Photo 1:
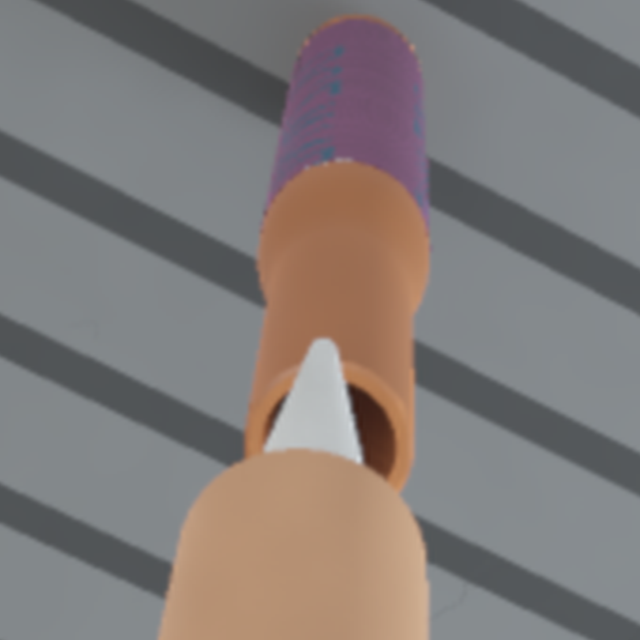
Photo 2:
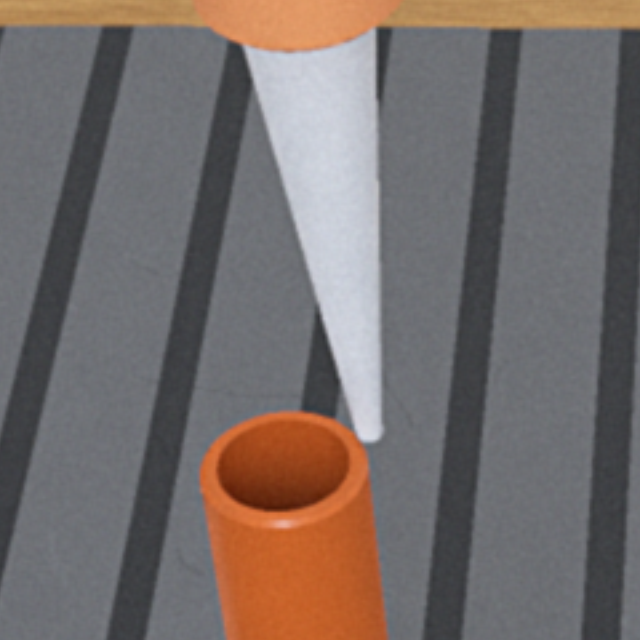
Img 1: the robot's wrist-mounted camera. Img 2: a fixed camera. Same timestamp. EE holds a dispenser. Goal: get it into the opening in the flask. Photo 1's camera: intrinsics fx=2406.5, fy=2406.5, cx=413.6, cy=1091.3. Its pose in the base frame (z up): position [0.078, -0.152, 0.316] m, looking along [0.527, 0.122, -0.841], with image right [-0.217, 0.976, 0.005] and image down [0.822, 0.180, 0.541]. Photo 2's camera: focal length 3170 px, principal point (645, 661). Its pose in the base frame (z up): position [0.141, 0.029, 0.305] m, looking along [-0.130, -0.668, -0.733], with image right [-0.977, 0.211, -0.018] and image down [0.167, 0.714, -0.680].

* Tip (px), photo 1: (323, 351)
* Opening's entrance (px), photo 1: (329, 447)
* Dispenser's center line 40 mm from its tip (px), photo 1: (302, 564)
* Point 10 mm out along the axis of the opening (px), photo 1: (325, 492)
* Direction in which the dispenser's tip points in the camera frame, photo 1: [0.00, -0.56, 0.83]
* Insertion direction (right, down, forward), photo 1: [0.00, -0.54, 0.84]
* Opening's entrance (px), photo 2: (283, 465)
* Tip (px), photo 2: (369, 433)
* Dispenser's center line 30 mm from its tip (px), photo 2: (321, 114)
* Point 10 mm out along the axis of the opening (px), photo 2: (269, 365)
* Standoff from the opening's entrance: 0.2 mm
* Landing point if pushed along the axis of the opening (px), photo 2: (369, 435)
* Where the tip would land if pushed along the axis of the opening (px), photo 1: (323, 350)

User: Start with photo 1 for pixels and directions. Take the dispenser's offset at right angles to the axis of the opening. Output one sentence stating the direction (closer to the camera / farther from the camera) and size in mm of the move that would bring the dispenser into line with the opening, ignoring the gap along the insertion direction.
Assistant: Move it 7.0 mm farther from the camera.

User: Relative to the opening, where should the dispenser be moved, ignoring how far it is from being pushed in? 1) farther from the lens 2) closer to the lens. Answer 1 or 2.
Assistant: 1

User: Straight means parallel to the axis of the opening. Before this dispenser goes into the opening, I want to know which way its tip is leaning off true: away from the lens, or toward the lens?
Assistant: Toward the lens

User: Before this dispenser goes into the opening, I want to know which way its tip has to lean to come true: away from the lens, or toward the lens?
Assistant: Away from the lens

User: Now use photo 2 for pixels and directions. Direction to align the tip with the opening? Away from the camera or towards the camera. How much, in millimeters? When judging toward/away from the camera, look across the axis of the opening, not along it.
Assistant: Towards, 2.2 mm

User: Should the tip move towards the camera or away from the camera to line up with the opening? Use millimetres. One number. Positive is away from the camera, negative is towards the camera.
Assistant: -2.2
